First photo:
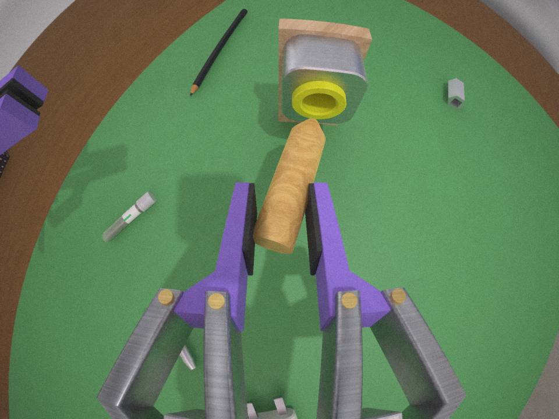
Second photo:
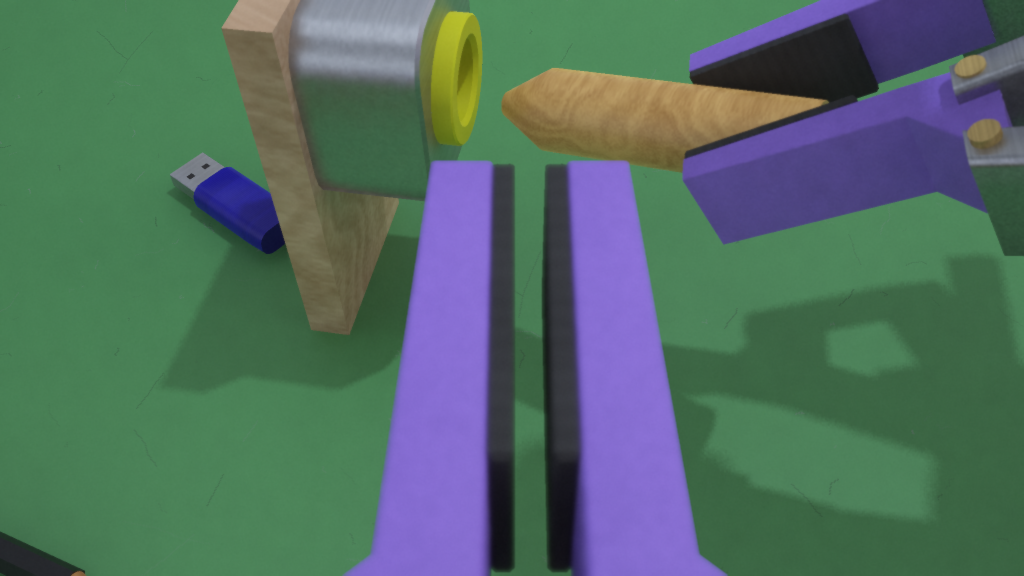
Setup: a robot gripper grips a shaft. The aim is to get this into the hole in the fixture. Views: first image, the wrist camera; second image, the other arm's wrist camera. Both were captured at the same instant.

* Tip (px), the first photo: (312, 121)
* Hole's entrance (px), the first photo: (319, 105)
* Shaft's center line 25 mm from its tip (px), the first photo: (300, 160)
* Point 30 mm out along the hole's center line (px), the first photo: (320, 157)
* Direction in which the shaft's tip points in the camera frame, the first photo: [0.30, -0.89, 0.35]
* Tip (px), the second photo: (507, 103)
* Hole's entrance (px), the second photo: (468, 80)
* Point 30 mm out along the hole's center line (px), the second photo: (607, 93)
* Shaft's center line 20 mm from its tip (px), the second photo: (592, 115)
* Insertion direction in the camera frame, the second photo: [-0.98, -0.12, 0.15]
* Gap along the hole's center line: 9.0 mm
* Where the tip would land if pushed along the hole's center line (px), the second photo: (466, 99)
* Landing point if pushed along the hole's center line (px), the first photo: (312, 107)

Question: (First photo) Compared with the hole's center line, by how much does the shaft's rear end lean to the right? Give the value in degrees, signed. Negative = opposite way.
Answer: -13.3

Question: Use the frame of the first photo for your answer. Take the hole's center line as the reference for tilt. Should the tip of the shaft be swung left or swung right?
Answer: It should be swung left.

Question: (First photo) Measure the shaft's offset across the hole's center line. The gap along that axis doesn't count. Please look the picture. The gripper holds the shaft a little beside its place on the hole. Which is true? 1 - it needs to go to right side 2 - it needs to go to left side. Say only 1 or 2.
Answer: 1

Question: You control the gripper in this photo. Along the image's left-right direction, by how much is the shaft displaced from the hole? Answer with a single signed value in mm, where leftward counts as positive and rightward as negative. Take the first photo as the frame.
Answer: +3.4 mm

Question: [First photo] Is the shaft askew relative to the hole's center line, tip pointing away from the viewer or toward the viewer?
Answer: Away

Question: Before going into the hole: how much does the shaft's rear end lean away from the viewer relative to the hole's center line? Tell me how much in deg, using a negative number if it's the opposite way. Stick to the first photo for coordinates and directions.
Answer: -12.3

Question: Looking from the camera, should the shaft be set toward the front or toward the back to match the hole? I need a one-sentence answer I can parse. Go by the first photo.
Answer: It should be set toward the front.

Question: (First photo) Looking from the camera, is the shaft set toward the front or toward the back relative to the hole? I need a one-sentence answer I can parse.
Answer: It is set toward the back.

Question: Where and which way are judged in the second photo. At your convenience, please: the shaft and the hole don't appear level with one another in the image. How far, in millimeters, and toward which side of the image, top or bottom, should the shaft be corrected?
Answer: Toward the top, 4.1 mm

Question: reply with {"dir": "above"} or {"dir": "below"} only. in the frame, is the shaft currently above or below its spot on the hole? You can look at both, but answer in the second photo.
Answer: {"dir": "below"}
